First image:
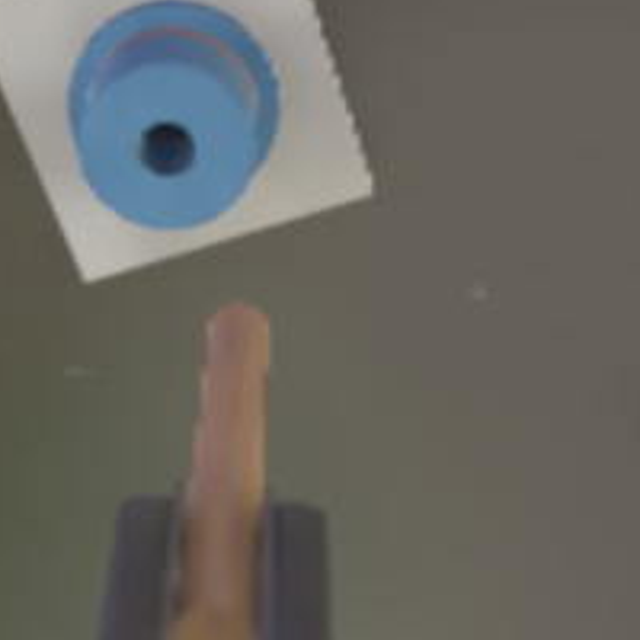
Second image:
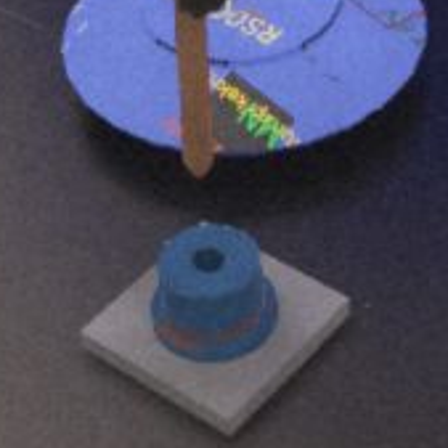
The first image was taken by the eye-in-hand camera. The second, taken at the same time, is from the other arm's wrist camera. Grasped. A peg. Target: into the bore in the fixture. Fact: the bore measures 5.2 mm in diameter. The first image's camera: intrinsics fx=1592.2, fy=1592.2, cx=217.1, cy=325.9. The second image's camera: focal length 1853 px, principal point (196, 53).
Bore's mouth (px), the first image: (166, 149)
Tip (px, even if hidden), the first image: (239, 315)
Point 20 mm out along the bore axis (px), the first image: (150, 244)
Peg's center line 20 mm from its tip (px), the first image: (229, 442)
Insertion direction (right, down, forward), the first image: [0.03, -0.47, 0.88]
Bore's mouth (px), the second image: (208, 259)
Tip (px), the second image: (199, 173)
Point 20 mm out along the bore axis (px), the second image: (197, 164)
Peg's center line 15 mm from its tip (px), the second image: (194, 90)
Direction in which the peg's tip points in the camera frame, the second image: [0.04, 0.80, 0.60]
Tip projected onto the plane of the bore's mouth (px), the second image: (213, 295)
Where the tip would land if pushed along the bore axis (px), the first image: (245, 185)

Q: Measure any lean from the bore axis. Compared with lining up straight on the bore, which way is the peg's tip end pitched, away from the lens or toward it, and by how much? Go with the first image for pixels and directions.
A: Away from the lens, 3°

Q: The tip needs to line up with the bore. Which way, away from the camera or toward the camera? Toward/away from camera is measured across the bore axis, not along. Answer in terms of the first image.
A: Toward

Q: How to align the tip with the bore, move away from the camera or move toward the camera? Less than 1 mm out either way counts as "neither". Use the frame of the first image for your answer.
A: Toward

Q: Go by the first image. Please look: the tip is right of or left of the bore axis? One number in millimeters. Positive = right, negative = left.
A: 7.3

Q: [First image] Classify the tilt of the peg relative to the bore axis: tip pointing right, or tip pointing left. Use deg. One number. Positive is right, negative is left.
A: 1

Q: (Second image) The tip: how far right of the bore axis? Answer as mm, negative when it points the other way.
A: 0.1
